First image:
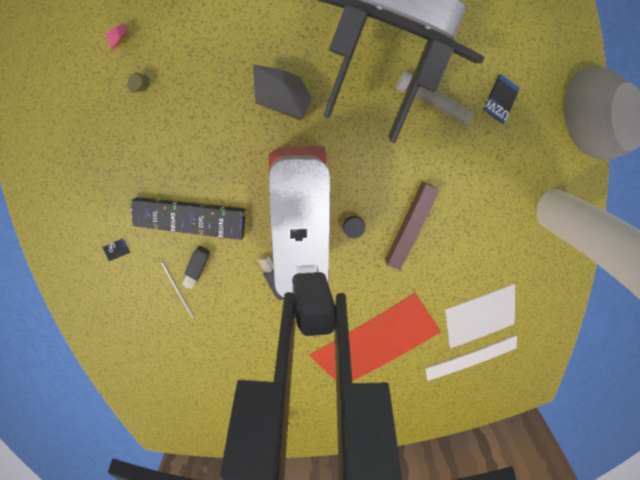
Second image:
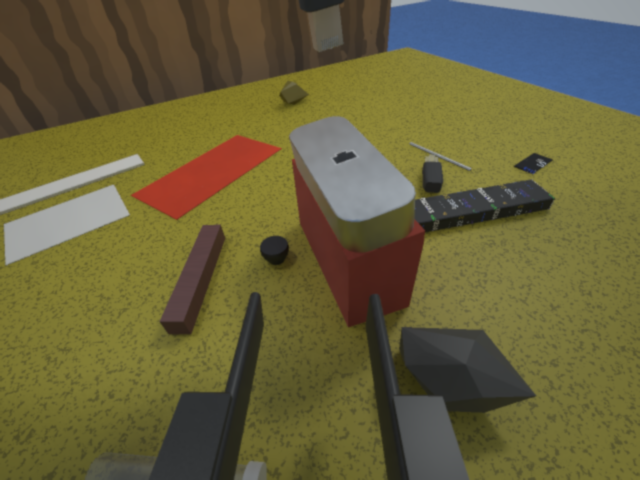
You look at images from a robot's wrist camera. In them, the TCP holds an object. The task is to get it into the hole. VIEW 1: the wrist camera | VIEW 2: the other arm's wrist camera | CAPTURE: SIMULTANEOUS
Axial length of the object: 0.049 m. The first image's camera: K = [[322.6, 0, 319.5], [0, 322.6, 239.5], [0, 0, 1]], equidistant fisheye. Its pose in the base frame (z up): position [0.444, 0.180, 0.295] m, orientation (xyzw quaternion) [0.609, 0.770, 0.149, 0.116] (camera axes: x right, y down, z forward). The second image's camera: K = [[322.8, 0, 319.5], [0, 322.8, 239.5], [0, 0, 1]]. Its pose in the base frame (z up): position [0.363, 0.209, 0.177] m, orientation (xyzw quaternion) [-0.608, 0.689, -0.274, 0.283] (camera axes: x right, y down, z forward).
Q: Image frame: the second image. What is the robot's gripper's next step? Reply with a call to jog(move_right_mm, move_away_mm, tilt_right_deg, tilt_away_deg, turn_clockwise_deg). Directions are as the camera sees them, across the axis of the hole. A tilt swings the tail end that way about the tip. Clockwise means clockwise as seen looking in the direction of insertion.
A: jog(0.1, 0.0, 0, 0, 0)
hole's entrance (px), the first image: (298, 233)
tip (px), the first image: (306, 270)
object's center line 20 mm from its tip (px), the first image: (310, 289)
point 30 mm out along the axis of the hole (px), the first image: (302, 250)
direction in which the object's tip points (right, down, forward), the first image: [-0.13, -0.37, 0.92]
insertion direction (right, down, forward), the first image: [-0.13, -0.37, 0.92]
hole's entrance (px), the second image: (344, 157)
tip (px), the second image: (328, 46)
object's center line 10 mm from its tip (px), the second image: (324, 20)
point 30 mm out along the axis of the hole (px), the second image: (337, 104)
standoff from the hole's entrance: 55.9 mm
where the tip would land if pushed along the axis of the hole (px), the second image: (344, 157)
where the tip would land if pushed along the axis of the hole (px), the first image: (298, 233)
